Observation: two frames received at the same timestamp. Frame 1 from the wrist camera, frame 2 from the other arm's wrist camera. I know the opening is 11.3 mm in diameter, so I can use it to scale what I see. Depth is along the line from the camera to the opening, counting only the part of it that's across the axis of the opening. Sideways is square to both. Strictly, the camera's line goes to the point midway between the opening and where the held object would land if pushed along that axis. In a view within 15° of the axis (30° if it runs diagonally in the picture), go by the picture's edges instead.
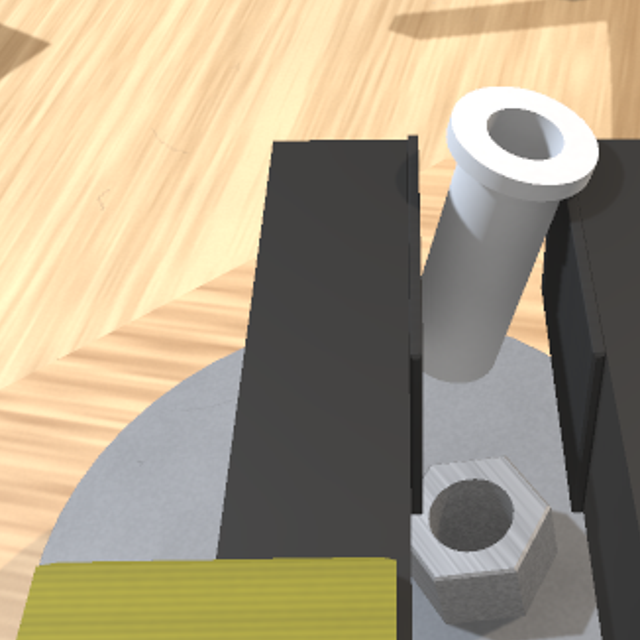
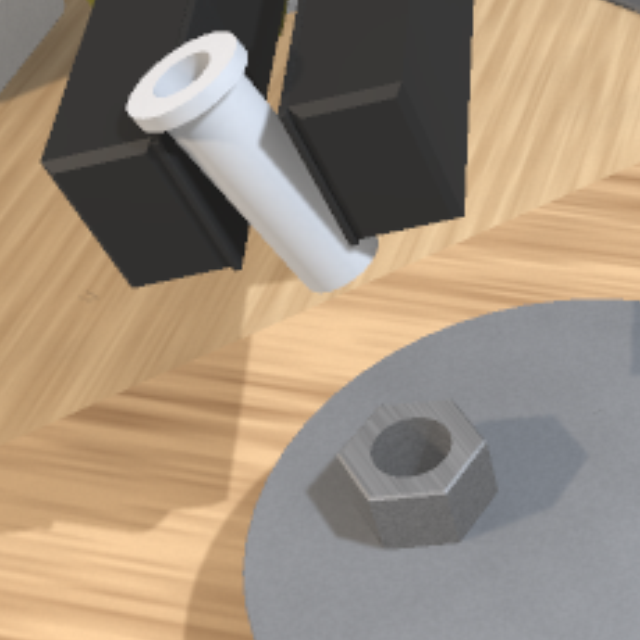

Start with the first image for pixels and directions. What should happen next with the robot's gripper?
Swing the gripped insert's rear end 22 degrees left and 4 degrees farther from the camera, pivoting on its tip. Shift the gripped insert 1.9 mm left and 1.2 mm farther from the camera. Then slide it straight in.
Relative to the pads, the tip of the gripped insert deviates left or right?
left
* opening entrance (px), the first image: (471, 514)
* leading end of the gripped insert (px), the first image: (449, 345)
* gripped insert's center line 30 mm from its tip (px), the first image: (524, 135)
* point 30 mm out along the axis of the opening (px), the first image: (435, 363)
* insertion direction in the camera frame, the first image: [0.15, 0.71, 0.69]
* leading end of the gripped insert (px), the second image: (342, 261)
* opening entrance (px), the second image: (411, 446)
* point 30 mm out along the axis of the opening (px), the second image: (364, 286)
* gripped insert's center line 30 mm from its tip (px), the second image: (183, 76)
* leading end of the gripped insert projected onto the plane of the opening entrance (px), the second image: (396, 443)
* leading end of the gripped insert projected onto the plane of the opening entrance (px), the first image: (487, 518)
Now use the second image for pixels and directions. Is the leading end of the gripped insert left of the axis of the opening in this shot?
yes
